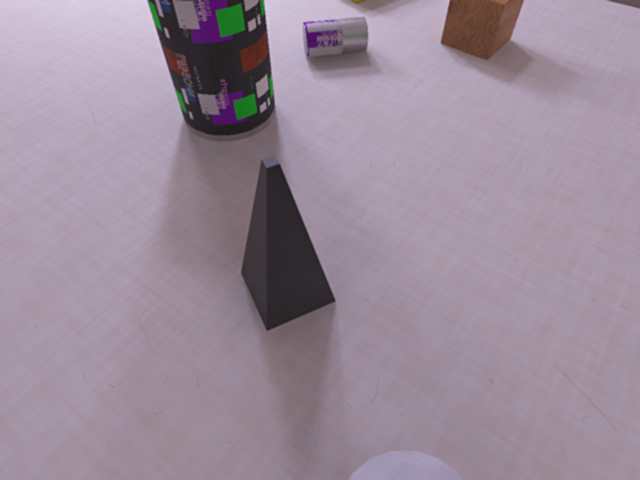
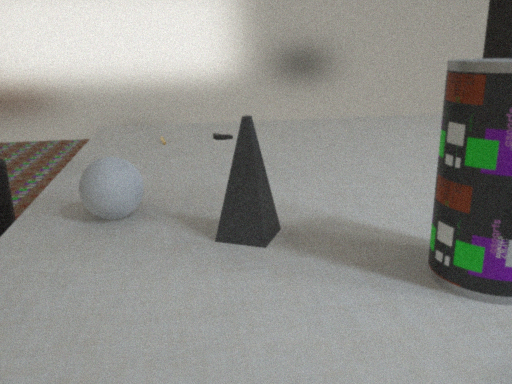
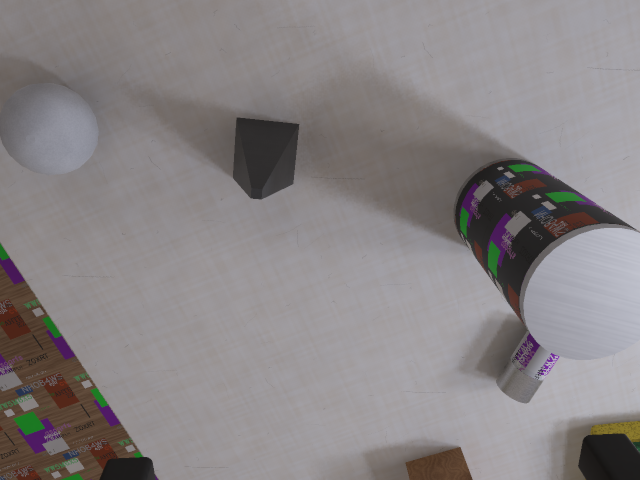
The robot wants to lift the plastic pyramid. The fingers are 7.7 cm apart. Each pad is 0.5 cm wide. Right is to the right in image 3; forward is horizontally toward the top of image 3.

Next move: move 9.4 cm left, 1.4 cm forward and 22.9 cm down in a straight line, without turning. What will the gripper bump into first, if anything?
The ball
